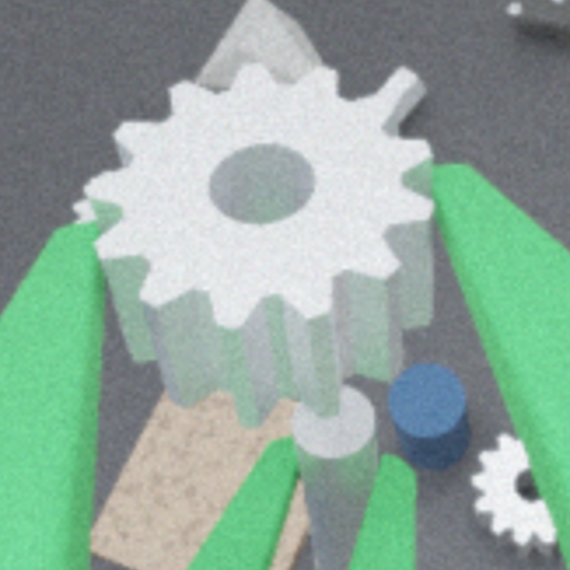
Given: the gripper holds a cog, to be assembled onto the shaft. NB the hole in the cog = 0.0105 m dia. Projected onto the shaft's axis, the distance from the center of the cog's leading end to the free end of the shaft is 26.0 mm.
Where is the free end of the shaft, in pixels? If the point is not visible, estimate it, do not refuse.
[333, 420]
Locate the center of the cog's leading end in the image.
[279, 290]
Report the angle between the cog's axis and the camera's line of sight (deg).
37 deg
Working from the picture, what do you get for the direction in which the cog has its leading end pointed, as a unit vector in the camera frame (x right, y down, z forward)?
[0.02, 0.67, 0.74]
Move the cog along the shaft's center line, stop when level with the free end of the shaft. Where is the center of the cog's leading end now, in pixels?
[299, 415]
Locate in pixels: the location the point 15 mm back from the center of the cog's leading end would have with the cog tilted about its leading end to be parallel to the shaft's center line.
[264, 200]
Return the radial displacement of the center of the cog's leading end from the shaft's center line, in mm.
4 mm
